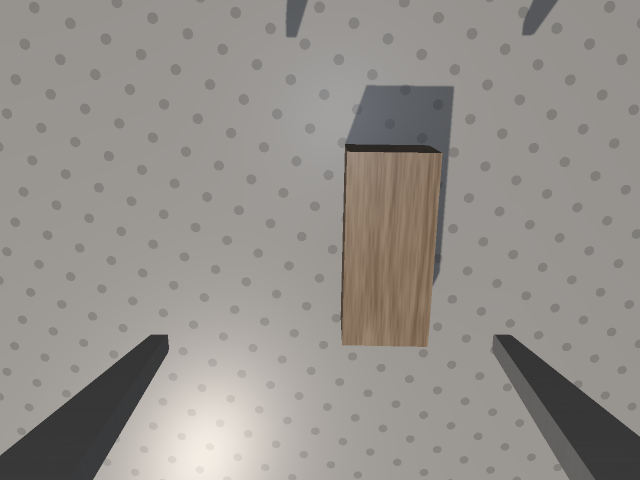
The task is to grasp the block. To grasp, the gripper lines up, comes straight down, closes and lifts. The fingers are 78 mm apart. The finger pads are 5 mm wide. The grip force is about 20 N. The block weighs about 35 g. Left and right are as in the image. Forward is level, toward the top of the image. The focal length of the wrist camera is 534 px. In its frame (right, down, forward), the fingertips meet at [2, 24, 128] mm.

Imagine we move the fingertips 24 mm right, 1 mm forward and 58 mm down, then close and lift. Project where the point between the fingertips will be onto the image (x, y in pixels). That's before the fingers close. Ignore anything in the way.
[398, 263]

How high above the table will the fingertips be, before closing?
33 mm

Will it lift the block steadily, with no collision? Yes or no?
No
